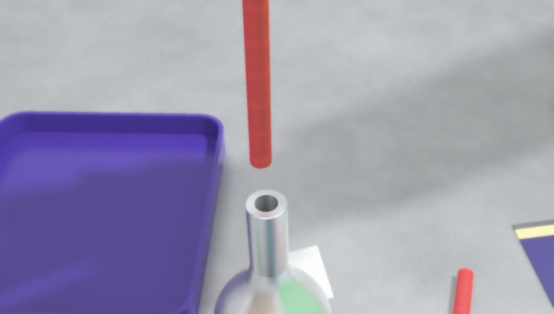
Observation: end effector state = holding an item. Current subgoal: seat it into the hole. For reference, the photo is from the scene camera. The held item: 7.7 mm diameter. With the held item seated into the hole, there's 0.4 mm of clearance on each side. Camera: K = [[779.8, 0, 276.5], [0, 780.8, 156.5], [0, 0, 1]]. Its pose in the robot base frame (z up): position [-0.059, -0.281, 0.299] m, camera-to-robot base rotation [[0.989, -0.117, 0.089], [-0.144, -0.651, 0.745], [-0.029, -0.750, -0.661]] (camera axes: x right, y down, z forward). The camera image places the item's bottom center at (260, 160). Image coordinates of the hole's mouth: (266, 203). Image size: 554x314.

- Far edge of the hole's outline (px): (265, 194)
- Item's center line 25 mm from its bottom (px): (258, 106)
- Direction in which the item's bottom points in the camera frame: [0.01, 0.71, 0.71]
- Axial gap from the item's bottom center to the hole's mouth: 13.0 mm
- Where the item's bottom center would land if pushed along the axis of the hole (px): (262, 188)
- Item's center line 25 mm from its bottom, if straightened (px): (257, 103)

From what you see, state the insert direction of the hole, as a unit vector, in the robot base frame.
[0.00, 0.00, -1.00]

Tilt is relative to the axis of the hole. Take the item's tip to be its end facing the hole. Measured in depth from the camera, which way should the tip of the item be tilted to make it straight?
Toward the camera

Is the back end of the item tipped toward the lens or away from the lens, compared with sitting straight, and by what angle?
Toward the lens, 4°

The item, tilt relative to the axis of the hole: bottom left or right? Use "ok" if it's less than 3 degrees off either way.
ok

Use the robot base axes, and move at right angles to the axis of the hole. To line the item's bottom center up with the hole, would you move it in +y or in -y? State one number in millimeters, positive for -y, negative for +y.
7.8

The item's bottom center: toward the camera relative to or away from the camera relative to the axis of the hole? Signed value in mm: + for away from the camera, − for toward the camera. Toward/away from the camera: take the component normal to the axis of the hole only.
7.8

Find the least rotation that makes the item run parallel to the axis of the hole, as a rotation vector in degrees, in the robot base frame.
[-4, -1, 0]
